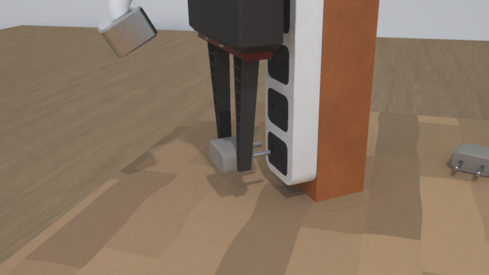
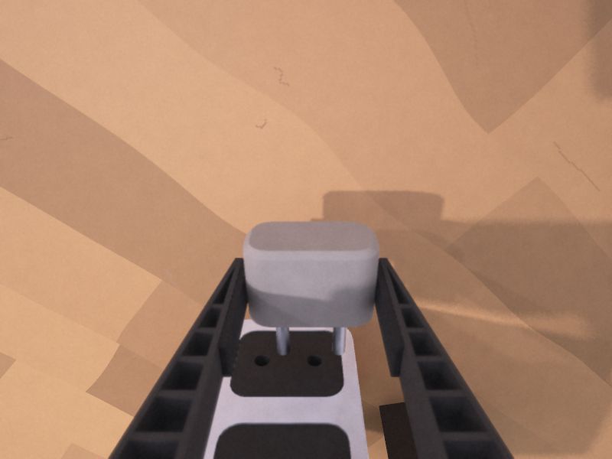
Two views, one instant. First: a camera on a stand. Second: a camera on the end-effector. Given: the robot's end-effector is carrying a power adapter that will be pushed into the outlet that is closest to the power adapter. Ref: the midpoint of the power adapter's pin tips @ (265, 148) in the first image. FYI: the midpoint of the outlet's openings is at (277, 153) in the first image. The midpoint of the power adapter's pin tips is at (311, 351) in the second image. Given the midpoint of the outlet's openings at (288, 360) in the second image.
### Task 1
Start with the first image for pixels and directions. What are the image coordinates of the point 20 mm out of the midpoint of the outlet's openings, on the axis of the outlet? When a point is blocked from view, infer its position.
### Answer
(256, 157)
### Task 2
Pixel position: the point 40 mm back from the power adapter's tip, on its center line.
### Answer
(222, 156)
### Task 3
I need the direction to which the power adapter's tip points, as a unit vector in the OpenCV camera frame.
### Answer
[0.92, -0.16, 0.35]
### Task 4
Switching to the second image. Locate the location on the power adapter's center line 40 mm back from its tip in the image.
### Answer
(311, 252)
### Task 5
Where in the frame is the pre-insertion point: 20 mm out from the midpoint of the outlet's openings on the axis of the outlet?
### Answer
(286, 317)
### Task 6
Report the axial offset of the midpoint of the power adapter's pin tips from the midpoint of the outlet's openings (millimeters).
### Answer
8 mm
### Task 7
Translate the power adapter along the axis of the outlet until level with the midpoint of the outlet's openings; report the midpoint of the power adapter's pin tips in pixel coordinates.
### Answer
(311, 367)
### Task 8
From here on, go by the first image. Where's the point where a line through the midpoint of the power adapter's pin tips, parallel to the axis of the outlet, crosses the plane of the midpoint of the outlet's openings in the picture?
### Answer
(273, 146)
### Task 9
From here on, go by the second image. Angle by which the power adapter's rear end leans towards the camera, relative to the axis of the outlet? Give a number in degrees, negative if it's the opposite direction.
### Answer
0
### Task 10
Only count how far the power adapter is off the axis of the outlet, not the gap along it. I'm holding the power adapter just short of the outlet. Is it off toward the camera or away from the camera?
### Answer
It's off toward the camera.
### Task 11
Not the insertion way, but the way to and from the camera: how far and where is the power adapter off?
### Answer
3 mm too close to the camera
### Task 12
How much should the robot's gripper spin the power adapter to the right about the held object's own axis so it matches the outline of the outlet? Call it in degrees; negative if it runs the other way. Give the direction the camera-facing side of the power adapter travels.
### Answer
0
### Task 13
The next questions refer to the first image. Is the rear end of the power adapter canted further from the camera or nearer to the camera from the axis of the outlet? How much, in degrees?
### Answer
0 degrees
